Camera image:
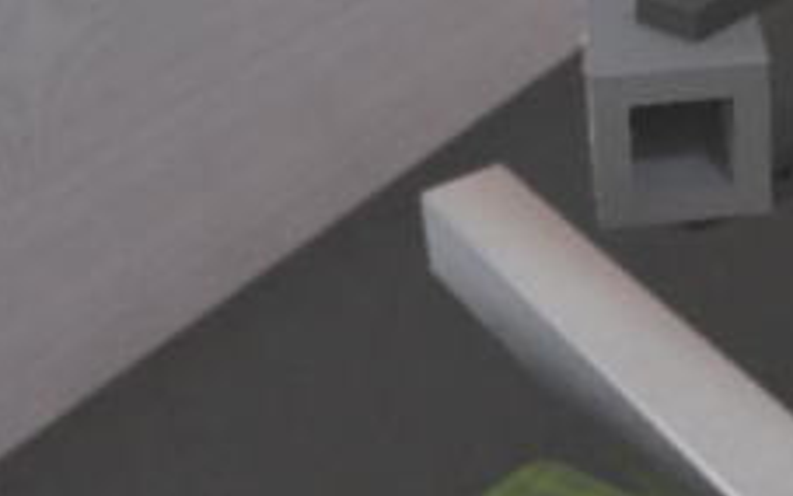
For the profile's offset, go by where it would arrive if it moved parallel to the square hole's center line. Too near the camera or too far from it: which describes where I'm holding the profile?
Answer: Too far from it.

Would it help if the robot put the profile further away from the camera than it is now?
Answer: No

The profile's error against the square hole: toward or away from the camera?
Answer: Away

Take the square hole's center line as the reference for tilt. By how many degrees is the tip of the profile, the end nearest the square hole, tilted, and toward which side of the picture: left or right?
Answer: 25.3° to the left

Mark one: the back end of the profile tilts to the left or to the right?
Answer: right

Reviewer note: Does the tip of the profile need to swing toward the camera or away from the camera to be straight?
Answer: The tip needs to swing 7.4° toward the camera.

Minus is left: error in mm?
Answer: -24.6 mm
